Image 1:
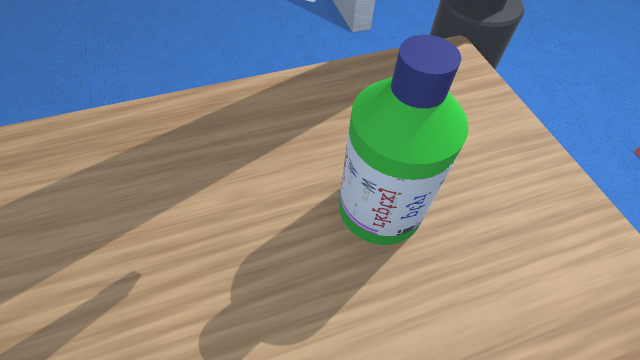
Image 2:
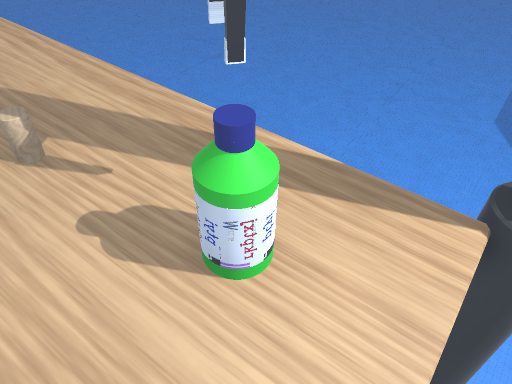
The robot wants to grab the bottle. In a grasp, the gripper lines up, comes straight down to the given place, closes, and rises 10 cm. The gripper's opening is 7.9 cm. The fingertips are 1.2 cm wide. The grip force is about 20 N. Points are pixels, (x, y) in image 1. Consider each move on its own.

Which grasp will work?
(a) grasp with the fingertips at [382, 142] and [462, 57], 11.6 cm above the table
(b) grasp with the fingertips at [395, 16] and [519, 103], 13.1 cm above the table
(a)

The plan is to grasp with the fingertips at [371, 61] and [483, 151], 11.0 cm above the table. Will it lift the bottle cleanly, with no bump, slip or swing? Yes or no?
Yes

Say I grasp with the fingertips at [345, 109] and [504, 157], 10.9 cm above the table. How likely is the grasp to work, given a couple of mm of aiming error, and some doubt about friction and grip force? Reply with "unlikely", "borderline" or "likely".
unlikely

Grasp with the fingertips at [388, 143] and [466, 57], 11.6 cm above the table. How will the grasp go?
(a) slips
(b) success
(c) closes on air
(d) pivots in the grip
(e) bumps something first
b

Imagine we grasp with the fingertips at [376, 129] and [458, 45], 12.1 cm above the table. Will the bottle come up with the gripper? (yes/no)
yes
